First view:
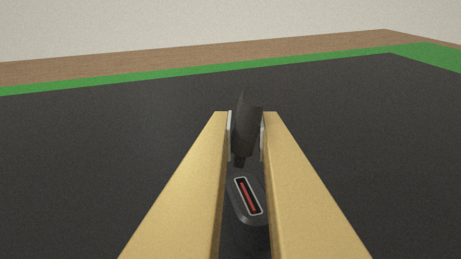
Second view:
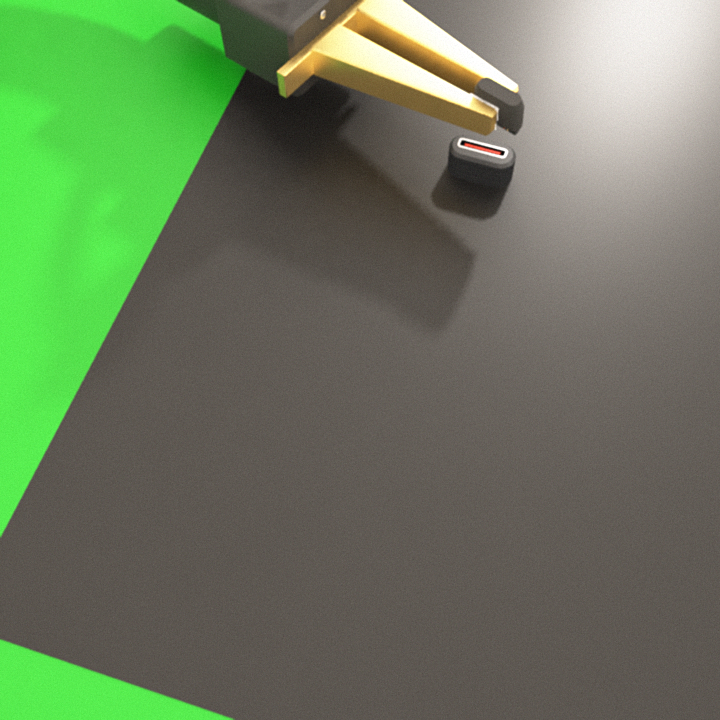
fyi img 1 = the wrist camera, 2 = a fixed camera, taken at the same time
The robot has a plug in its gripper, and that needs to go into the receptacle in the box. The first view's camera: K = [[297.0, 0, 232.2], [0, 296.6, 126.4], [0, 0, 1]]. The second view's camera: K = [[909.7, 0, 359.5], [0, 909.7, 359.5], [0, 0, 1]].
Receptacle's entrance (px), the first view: (247, 194)
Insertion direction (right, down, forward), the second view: [0.02, 0.49, 0.87]
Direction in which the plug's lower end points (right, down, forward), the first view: [-0.20, 0.89, 0.42]
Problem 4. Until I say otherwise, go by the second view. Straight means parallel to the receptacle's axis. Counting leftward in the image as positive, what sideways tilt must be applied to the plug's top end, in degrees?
-3°
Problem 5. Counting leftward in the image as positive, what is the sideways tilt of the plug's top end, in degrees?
3°
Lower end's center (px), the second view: (497, 121)
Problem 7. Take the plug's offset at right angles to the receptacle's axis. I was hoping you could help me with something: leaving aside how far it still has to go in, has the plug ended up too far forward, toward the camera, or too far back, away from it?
back
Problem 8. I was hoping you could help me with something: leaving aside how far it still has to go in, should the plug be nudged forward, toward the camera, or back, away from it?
forward
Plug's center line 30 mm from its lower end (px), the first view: (252, 96)
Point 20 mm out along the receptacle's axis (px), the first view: (247, 161)
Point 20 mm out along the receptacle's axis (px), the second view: (485, 124)
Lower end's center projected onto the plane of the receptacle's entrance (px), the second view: (493, 147)
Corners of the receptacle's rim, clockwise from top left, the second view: (461, 139), (506, 150), (503, 157), (458, 145)
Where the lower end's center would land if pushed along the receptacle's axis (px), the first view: (239, 187)
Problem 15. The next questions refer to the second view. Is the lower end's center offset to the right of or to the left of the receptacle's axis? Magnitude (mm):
Right, 6.7 mm
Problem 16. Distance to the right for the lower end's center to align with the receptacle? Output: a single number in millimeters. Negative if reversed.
-6.7
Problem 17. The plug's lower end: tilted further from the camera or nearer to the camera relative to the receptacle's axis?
Further
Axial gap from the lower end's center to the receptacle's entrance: 21.6 mm
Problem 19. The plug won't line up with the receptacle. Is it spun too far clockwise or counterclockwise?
It's spun 18° too far clockwise.
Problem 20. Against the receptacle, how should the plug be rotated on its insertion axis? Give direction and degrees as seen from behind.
Anticlockwise 18°
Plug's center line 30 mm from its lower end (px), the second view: (499, 91)
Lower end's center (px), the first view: (238, 153)
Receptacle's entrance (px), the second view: (482, 148)
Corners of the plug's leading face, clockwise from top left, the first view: (234, 139), (243, 141), (243, 169), (233, 167)
